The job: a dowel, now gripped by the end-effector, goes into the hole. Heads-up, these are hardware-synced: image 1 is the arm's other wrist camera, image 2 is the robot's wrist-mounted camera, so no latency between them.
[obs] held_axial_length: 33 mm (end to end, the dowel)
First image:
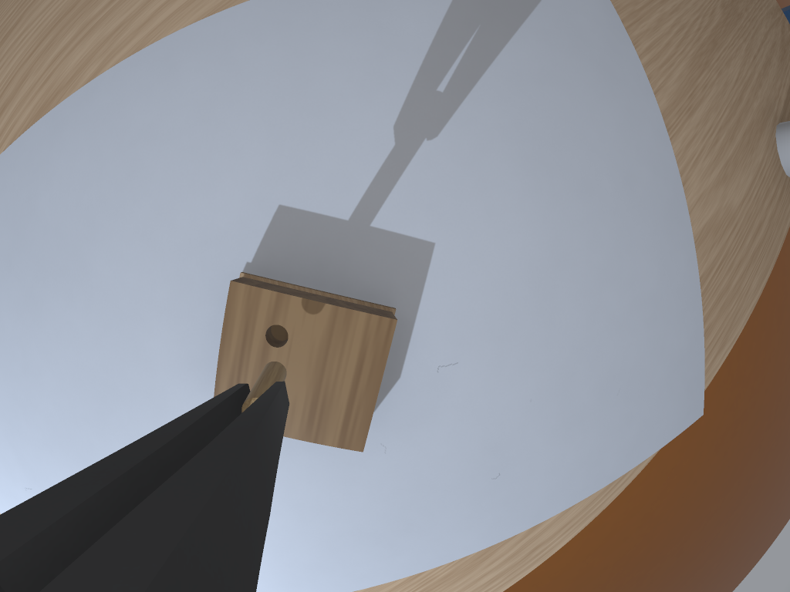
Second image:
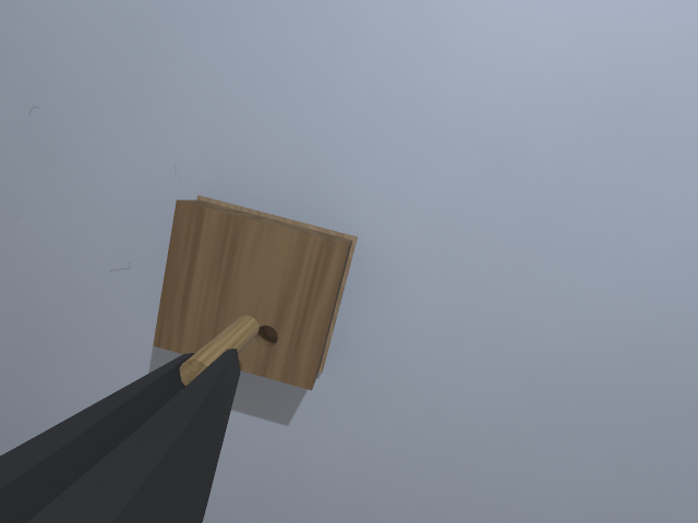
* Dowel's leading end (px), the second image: [247, 327]
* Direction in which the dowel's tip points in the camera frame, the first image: [-0.16, -0.12, 0.98]
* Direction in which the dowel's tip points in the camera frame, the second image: [0.11, -0.18, 0.98]
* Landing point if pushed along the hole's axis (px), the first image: [282, 359]
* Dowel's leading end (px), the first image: [275, 372]
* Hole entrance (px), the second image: [266, 336]
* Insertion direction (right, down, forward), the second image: [0.08, -0.17, 0.98]
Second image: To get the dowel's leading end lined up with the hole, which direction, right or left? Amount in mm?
Right, 1.4 mm
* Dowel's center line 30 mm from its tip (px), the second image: [200, 369]
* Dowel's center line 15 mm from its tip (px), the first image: [267, 388]
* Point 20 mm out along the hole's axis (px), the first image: [265, 350]
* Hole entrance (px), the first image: [276, 336]
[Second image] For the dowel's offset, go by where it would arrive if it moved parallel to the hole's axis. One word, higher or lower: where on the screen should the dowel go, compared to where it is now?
lower
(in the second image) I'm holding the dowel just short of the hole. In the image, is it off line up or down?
up
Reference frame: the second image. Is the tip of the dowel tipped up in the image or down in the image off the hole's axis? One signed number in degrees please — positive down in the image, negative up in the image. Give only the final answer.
-1
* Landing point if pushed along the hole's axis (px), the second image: [261, 313]
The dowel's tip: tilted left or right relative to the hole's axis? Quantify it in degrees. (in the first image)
Left, 2°
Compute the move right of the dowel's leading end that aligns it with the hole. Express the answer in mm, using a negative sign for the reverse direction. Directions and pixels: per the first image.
-1.4
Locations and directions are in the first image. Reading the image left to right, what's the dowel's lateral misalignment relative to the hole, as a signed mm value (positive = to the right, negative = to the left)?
+1.4 mm
